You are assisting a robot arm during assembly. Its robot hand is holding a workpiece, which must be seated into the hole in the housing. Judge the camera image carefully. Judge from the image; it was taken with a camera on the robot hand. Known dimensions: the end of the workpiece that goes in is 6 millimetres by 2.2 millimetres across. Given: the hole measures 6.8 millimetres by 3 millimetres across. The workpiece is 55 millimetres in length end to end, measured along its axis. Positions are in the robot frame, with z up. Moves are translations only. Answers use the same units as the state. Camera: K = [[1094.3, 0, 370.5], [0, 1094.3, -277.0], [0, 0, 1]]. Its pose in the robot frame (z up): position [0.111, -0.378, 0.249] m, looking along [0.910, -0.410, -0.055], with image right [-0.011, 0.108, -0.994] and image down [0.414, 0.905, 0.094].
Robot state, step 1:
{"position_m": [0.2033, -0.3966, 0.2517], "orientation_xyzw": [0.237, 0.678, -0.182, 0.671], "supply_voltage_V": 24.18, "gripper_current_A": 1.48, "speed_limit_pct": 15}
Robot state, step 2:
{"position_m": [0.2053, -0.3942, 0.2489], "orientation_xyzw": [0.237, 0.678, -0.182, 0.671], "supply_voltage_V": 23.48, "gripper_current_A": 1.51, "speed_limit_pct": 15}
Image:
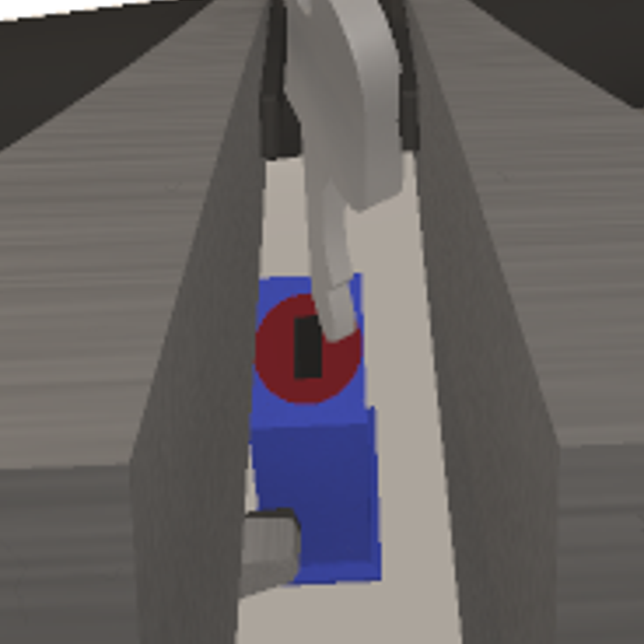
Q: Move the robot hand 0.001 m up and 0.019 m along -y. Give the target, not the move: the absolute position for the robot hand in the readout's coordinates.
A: [0.2053, -0.4132, 0.2499]
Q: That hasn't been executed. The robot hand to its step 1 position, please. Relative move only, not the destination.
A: [-0.0020, -0.0024, 0.0028]
